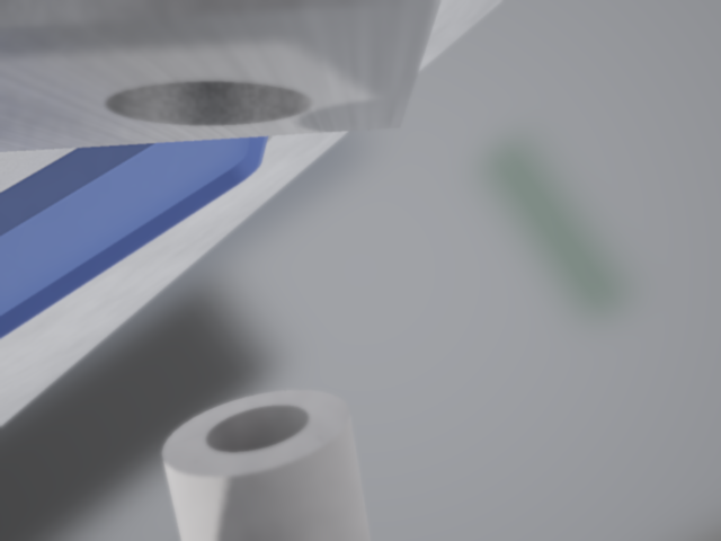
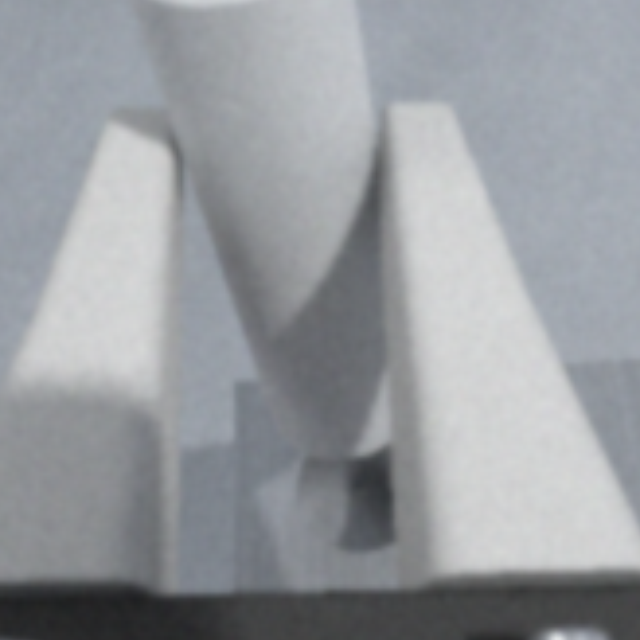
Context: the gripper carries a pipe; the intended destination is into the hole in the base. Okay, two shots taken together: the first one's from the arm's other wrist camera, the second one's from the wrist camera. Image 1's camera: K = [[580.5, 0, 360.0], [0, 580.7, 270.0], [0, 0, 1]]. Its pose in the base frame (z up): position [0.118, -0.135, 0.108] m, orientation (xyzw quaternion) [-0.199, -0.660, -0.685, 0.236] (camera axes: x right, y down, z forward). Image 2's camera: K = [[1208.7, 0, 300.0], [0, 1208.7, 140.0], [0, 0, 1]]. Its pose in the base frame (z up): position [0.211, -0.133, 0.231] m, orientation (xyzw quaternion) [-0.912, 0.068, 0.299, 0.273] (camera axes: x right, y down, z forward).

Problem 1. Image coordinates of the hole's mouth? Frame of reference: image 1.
[213, 106]
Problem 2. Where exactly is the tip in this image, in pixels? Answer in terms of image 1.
[258, 426]
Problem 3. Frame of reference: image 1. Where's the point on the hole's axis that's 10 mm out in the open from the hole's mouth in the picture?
[221, 219]
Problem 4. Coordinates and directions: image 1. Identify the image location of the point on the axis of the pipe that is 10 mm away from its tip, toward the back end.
[276, 521]
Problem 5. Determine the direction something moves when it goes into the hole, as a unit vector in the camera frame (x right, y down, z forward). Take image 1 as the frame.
[-0.06, -1.00, -0.07]
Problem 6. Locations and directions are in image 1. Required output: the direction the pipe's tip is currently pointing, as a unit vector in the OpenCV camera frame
[-0.15, -0.97, -0.17]
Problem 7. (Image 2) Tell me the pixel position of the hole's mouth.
[359, 487]
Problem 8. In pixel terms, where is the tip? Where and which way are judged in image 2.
[341, 391]
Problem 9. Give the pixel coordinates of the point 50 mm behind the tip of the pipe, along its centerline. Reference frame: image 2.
[271, 111]
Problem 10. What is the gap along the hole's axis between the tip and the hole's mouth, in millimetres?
29.8 mm
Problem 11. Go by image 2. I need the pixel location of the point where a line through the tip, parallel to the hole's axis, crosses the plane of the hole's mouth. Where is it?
[347, 479]
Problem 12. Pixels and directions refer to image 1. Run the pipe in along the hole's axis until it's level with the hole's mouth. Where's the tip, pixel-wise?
[235, 108]
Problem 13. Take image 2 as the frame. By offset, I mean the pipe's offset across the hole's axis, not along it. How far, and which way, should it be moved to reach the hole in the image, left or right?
1.7 mm right
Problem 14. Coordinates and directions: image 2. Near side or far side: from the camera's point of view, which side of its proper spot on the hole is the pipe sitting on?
Far side
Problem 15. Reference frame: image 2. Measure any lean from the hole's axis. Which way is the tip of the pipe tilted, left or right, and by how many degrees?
Right, 5 degrees
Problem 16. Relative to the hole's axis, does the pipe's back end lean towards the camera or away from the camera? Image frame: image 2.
away
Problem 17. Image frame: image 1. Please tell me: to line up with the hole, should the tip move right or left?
left
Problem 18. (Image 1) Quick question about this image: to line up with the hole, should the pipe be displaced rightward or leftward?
It should be displaced leftward.
